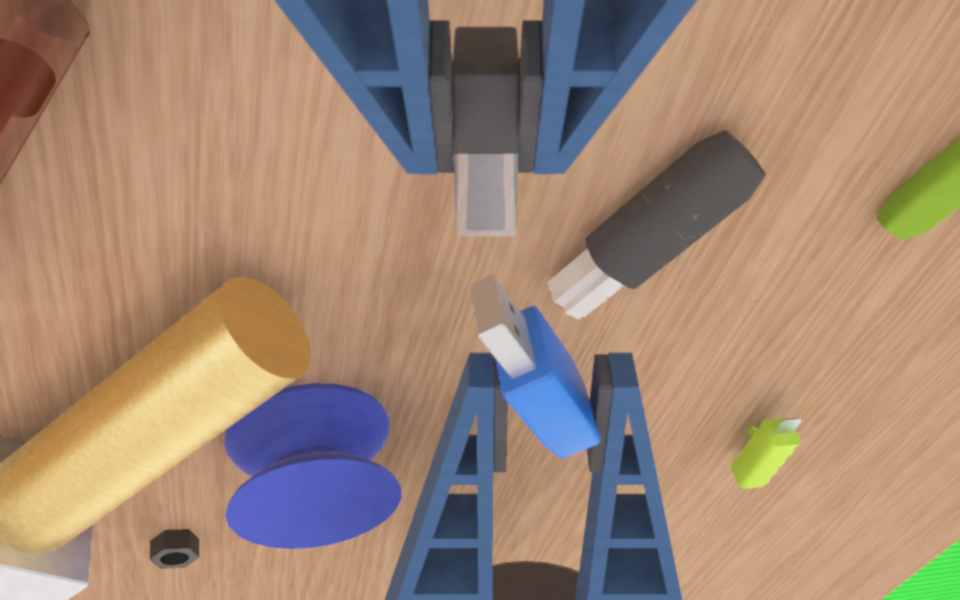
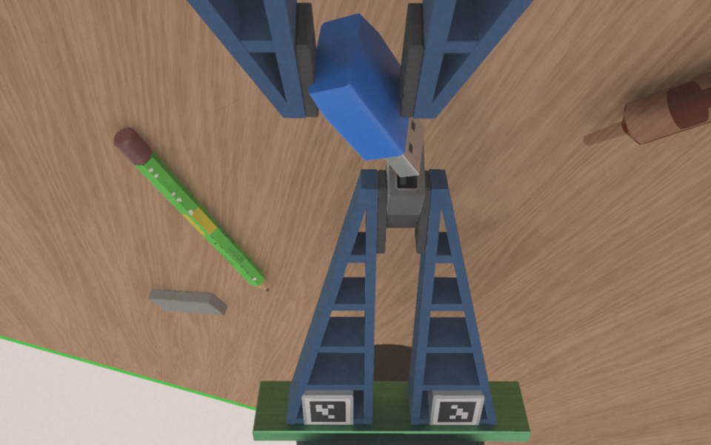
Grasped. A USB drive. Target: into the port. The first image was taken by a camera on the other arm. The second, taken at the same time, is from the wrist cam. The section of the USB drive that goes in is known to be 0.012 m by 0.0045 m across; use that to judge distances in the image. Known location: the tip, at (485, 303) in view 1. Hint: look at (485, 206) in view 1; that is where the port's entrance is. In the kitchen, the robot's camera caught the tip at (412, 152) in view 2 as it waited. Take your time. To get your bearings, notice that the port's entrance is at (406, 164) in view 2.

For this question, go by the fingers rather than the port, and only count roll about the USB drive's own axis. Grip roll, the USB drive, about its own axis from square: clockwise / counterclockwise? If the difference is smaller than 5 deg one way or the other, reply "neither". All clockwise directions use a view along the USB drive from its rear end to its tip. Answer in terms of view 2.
Clockwise

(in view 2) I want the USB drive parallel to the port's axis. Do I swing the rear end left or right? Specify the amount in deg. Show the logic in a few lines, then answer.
Tip at (412, 152)
30 mm back along its center line: (346, 67)
If it were straight, that would be at (427, 74)
The difference has a component of 82.6 px left
At about 5.8 px/mm, that's 82.6 / 5.8 = 14.2 mm
Its rear end leans asin(14.2 / 30) = 28° that way, so its tip points right
So: Right, 28 deg

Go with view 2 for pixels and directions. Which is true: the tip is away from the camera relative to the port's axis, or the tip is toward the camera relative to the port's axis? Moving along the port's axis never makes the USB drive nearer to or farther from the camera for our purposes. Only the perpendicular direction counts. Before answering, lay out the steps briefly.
View 2: tip at (412, 152), port at (406, 164)
View 1: tip at (485, 303), port at (485, 206)
Let g be the gap along the axis, d the offset away from view 2's camera, and s the offset to the right in view 2
s ≈ 0.8 mm
In view 2 it looks 2.9 mm out along the axis: 0.42 g + 0.91 d - 0.01 s = 2.9
In view 1 it looks 15.1 mm out along the axis: 0.85 g - 0.52 d + 0.1 s = 15.1
Solving: g = 15.3 mm, d = -3.9 mm
So: Toward

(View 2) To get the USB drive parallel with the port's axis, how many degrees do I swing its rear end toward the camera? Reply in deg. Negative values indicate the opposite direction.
2

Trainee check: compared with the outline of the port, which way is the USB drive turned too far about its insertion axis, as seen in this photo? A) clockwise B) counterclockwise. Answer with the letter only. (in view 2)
A

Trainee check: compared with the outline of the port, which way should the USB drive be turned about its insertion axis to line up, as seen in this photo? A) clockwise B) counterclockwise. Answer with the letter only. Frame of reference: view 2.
B
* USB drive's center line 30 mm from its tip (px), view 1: (562, 405)
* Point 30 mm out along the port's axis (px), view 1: (485, 356)
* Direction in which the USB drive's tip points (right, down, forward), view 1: [-0.46, -0.61, -0.65]
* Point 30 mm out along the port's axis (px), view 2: (418, 100)
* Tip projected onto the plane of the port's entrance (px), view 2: (407, 180)
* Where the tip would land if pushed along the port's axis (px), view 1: (485, 221)
